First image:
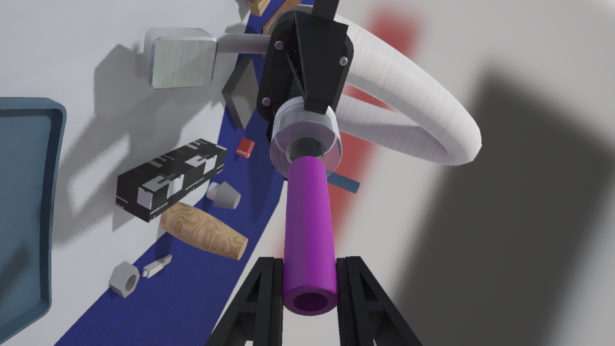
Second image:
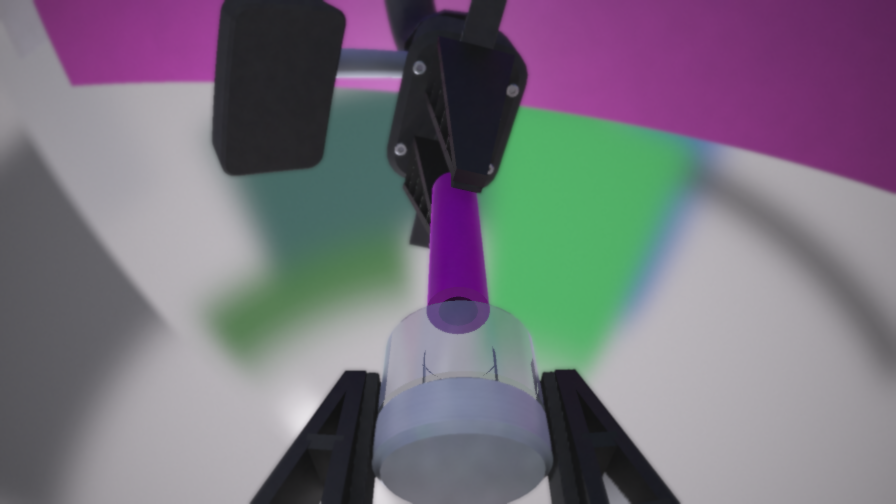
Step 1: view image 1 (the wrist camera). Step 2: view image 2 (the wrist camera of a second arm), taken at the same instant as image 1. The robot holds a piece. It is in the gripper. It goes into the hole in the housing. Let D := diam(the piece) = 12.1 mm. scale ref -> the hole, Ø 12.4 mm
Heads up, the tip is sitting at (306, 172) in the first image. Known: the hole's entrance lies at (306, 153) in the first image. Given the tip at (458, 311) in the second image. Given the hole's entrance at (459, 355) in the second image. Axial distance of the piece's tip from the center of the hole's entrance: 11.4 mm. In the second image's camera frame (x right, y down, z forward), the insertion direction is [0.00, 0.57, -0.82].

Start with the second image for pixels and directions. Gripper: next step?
It's lined up and straight, so guide it straight in.
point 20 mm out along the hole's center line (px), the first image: (307, 188)
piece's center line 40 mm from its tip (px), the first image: (309, 270)
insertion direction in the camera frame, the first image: [-0.02, -0.57, 0.82]
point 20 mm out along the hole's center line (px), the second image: (457, 283)
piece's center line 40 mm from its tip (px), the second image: (455, 207)
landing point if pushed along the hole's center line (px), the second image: (459, 355)
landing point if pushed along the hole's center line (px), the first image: (306, 153)

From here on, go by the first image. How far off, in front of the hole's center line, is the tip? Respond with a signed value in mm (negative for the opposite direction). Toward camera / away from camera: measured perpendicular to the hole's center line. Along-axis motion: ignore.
0.0
